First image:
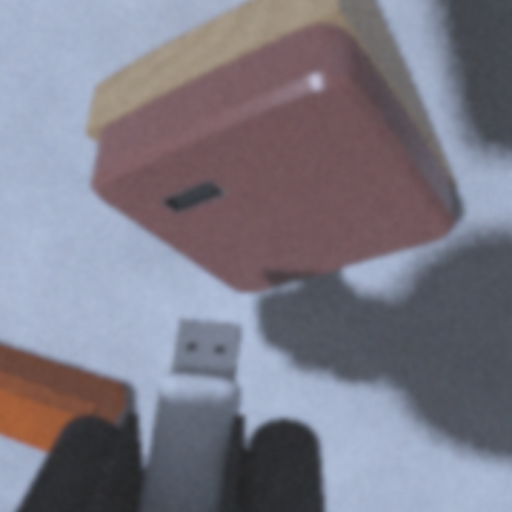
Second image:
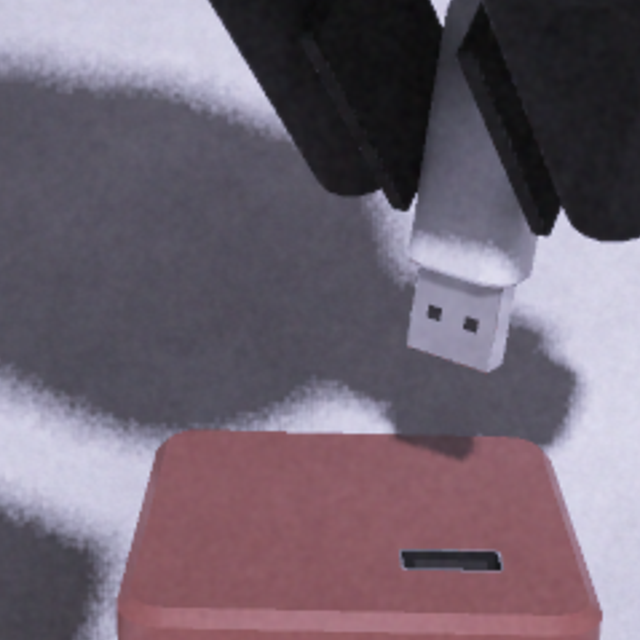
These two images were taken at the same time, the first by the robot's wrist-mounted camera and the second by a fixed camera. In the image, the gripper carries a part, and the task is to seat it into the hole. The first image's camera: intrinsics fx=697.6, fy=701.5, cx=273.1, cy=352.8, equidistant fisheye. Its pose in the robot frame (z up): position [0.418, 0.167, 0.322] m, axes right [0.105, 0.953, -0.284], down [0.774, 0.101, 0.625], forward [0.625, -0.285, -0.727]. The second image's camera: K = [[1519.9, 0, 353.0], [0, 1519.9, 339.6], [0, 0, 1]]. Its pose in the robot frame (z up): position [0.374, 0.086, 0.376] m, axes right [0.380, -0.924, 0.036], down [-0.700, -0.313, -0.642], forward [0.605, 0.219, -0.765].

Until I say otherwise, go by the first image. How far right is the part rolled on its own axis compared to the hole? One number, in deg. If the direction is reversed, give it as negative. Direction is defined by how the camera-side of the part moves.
32
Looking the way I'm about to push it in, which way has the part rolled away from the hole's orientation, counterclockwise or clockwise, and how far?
Clockwise, 32°.
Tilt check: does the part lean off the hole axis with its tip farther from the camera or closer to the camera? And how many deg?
closer, 3°
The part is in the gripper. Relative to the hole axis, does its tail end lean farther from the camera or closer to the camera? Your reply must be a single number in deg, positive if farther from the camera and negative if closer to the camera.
3
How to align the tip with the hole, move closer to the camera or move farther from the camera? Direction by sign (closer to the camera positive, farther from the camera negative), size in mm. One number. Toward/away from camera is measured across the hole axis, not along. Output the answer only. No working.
6
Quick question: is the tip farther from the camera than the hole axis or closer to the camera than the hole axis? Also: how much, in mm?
farther, 6 mm
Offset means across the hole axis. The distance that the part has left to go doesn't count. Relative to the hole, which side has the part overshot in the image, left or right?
Right
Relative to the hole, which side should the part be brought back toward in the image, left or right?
Left
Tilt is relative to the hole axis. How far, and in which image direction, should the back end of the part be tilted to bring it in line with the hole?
5° to the right
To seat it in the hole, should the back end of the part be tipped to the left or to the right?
right
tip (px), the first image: [211, 325]
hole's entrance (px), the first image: [192, 197]
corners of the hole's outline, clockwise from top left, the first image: [160, 201], [210, 180], [225, 193], [176, 212]
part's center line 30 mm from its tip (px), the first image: [188, 478]
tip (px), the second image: [453, 356]
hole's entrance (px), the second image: [451, 560]
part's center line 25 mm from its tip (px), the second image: [485, 169]
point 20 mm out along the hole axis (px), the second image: [459, 418]
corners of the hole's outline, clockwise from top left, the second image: [401, 550], [497, 552], [501, 570], [403, 568]
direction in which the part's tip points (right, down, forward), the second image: [-0.14, 0.93, 0.35]
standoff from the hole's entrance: 25 mm
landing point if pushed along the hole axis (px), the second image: [443, 532]
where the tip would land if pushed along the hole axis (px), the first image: [217, 214]
